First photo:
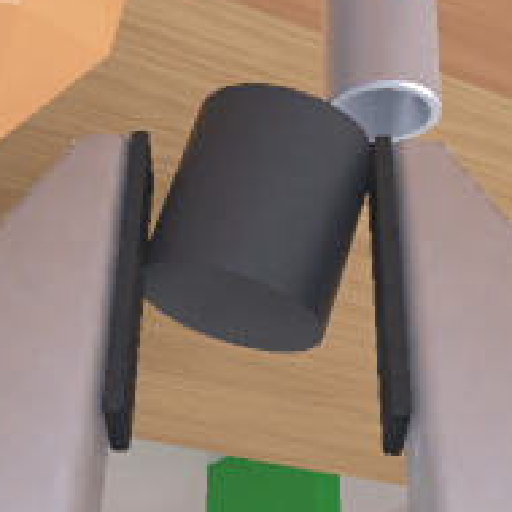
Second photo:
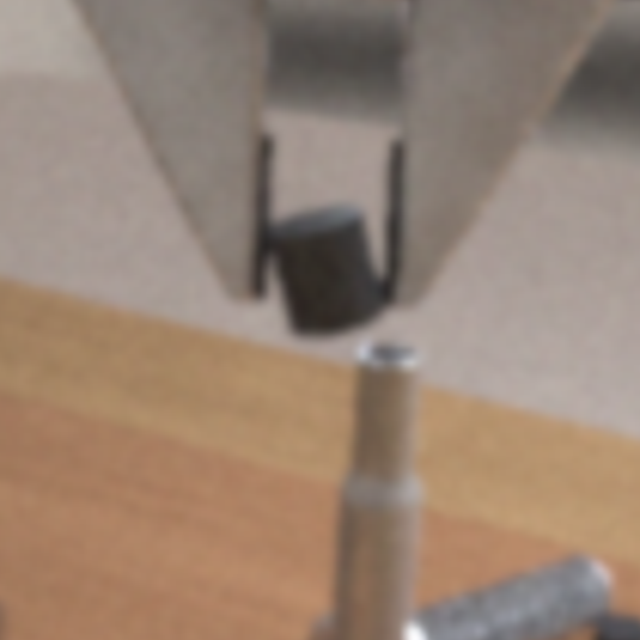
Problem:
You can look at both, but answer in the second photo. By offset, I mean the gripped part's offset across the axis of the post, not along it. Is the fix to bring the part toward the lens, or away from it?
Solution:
Toward the lens, 2.4 mm.
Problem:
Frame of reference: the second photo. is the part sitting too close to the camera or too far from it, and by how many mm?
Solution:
too far from the camera, 2.4 mm
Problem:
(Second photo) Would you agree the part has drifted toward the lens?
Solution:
No
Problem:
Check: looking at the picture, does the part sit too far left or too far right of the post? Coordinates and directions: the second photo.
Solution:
Too far left
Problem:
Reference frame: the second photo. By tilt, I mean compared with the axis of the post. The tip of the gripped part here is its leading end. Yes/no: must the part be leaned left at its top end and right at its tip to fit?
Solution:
no
